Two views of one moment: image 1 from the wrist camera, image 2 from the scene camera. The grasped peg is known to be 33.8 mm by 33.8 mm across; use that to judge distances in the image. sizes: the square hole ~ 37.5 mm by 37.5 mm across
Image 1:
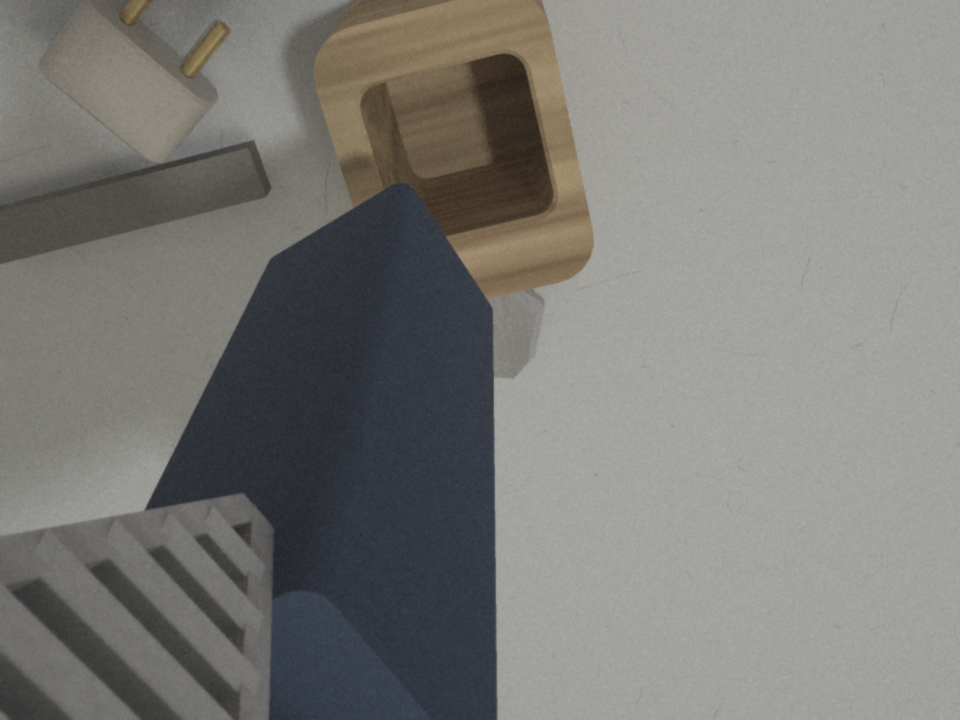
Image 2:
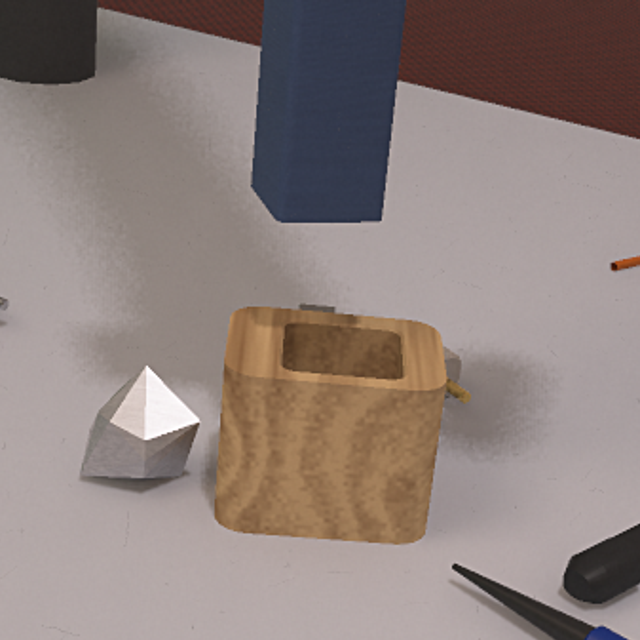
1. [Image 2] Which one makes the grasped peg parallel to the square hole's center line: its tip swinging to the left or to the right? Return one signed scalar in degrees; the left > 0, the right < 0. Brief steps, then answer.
Tip at (315, 202)
50 mm back along its center line: (330, 41)
If it were straight, that would be at (330, 41)
The difference has a component of 0.0 px to the right
At about 3.4 px/mm, that's 0.0 / 3.4 = 0.0 mm
Its tail end leans asin(0.0 / 50) = 0° that way
=> 0
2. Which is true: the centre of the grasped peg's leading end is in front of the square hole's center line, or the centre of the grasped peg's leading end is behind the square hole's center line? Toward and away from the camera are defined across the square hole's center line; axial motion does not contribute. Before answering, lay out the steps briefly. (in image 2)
Image 2: tip at (315, 202), square hole at (343, 348)
Image 1: tip at (381, 291), square hole at (458, 153)
Let g be the gap along the axis, d the offset away from image 2's camera, and s the offset to the right in image 2
s ≈ -12.9 mm
In image 2 it looks 43.7 mm out along the axis: 0.91 g + 0.42 d + 0.01 s = 43.7
In image 1 it looks -12.7 mm across the axis (right is positive): -0.95 d - 0.3 s = -12.7
Solving: g = 40.1 mm, d = 17.4 mm
=> Behind
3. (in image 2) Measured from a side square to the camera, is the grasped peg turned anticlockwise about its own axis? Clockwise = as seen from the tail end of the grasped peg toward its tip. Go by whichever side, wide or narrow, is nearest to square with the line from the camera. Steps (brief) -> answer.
Across its tip, its midline runs from (262, 203) to (367, 202)
Square to the camera, that would run from (261, 196) to (370, 208)
So it's rolled about 19° anticlockwise
=> Yes
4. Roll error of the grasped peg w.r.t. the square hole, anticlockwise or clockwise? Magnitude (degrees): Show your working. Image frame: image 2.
Across its tip, its midline runs from (262, 203) to (367, 202)
Matched to the square hole, that would run from (261, 197) to (370, 208)
So it's rolled about 17° anticlockwise
=> Anticlockwise, 17°
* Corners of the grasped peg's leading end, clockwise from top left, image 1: (260, 264), (405, 176), (499, 317), (358, 394)
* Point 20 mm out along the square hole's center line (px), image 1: (456, 180)
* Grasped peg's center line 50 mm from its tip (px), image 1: (351, 419)
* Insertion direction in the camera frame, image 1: [0.01, -0.45, 0.89]
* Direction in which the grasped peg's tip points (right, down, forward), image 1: [0.01, -0.45, 0.89]
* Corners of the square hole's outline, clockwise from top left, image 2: (284, 318), (400, 328), (404, 379), (281, 368)
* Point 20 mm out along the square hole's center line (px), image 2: (349, 289)
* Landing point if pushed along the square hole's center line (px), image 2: (304, 321)
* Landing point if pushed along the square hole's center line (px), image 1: (396, 222)
